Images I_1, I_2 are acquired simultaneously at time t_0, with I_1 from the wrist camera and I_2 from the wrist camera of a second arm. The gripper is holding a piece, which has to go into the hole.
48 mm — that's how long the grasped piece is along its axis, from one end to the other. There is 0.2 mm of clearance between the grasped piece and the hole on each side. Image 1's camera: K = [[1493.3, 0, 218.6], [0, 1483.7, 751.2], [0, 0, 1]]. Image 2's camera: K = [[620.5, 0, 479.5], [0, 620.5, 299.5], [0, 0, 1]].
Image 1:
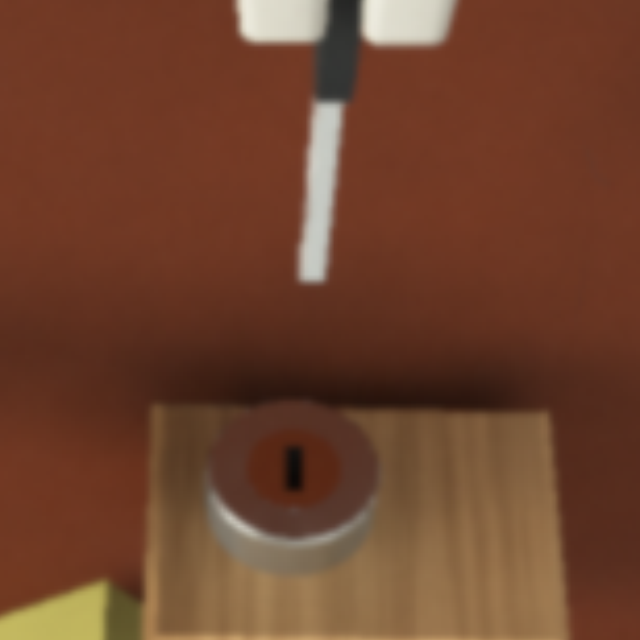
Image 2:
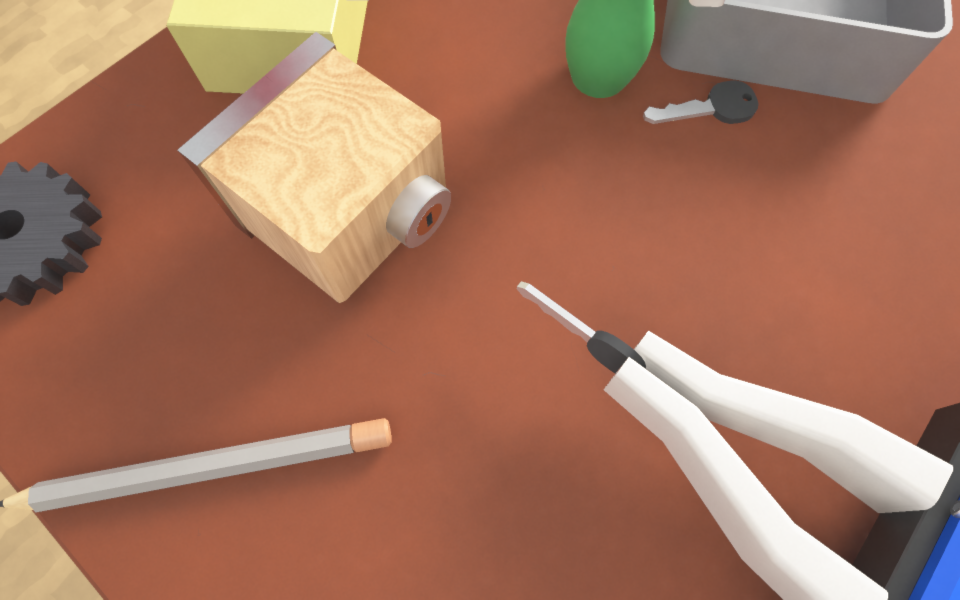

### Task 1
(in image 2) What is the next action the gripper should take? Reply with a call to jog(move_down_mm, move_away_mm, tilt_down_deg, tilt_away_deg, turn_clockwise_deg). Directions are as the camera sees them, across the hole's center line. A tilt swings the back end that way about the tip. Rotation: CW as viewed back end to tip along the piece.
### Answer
jog(-0.1, -0.2, 0, 0, 0)

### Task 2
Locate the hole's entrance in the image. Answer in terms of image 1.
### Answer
(293, 468)

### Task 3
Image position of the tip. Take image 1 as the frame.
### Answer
(311, 273)

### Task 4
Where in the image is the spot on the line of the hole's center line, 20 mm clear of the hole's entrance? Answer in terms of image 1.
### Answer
(302, 377)

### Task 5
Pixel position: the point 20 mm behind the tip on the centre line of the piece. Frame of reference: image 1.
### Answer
(324, 137)

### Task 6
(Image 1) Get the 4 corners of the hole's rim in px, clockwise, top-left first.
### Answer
(283, 446), (303, 446), (303, 492), (283, 491)

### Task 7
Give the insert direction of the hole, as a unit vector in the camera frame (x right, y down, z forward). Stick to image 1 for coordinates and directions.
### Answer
[-0.01, 0.40, 0.91]

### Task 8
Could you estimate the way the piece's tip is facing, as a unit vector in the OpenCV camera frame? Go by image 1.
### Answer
[-0.01, 0.40, 0.91]

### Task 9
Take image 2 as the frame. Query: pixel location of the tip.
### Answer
(518, 285)

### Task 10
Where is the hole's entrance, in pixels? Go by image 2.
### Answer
(429, 219)

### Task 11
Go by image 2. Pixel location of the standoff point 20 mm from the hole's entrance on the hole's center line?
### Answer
(475, 252)

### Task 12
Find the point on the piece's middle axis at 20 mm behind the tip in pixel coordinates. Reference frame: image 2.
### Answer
(568, 321)

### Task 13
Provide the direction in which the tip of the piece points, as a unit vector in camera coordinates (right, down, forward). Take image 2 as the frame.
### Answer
[-0.78, -0.59, 0.22]

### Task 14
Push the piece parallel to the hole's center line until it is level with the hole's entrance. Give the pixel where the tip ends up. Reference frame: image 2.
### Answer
(429, 219)

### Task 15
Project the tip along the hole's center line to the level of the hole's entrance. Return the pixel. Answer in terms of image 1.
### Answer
(293, 467)
